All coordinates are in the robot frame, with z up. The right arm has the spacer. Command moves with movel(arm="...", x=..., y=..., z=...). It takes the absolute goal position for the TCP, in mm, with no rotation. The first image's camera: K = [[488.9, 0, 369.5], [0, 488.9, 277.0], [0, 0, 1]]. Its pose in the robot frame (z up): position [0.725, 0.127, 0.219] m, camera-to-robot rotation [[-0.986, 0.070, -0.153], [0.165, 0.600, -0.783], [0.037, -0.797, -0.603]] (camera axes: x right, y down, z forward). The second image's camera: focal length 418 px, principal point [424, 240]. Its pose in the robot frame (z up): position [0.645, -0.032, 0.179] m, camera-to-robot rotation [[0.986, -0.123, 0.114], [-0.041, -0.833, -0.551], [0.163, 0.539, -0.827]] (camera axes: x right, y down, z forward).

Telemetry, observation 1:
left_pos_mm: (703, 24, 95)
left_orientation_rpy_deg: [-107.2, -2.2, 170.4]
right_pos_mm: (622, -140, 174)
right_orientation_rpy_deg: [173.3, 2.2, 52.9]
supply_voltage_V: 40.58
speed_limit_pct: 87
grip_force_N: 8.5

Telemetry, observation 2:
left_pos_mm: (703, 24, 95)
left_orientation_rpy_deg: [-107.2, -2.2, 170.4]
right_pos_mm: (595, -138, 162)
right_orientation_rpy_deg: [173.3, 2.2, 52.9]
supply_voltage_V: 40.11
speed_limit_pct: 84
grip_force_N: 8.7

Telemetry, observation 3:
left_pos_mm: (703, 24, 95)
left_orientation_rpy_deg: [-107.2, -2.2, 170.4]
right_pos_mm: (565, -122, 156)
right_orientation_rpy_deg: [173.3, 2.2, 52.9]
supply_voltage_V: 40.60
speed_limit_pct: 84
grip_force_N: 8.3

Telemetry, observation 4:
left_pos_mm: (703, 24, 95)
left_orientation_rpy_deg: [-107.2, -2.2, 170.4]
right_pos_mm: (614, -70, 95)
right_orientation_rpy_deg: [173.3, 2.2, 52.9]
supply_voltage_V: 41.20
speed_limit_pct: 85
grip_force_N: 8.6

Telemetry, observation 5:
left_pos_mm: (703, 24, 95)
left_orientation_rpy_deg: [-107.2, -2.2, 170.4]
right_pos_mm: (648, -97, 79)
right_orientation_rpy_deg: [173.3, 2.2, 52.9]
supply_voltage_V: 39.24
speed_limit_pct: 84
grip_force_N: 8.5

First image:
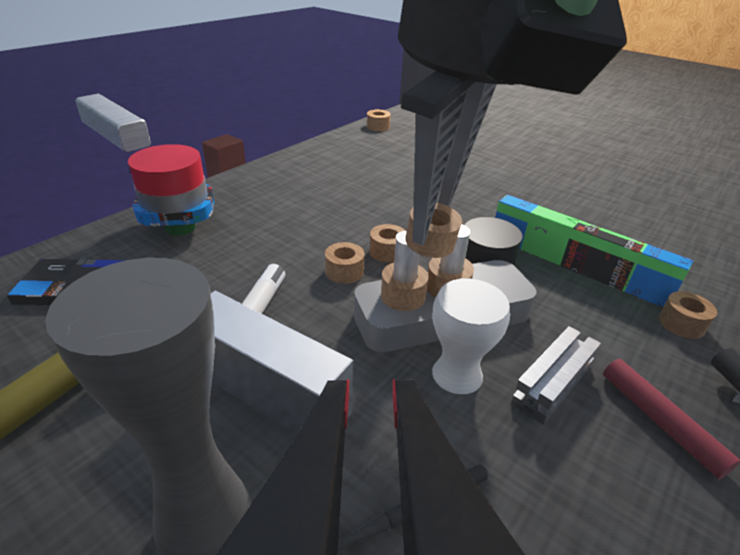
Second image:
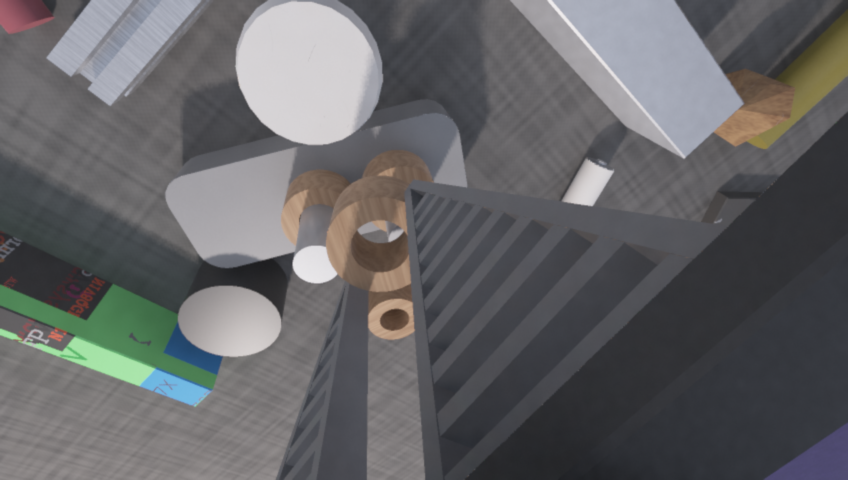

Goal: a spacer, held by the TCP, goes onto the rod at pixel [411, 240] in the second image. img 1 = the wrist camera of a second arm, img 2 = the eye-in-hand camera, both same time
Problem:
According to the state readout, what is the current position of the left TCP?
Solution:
(703, 24, 95)

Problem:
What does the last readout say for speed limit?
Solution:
84%
